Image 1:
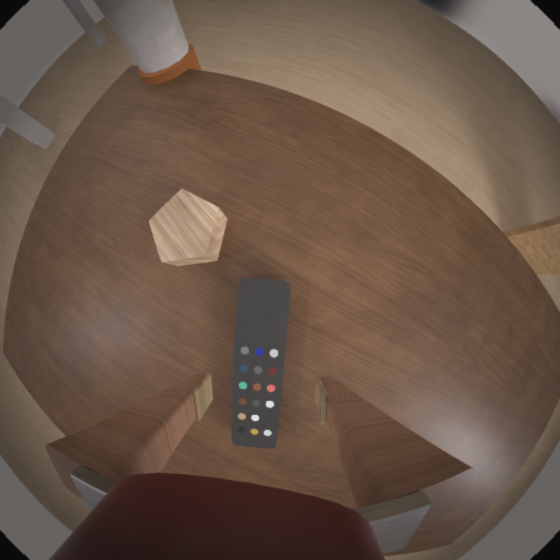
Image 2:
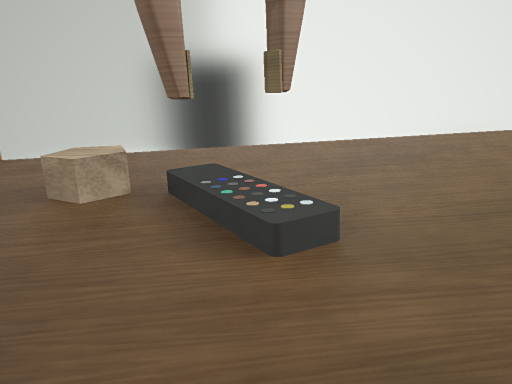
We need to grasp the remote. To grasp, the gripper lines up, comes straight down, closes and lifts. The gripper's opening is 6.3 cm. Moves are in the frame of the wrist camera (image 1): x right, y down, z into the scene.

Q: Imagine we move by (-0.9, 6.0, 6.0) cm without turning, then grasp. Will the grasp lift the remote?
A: Yes

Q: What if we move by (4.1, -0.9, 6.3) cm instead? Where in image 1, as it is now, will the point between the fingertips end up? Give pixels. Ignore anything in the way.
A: (316, 345)

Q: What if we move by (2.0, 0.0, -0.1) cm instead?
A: (296, 389)

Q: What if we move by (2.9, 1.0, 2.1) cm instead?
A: (306, 387)

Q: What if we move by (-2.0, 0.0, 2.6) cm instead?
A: (237, 372)
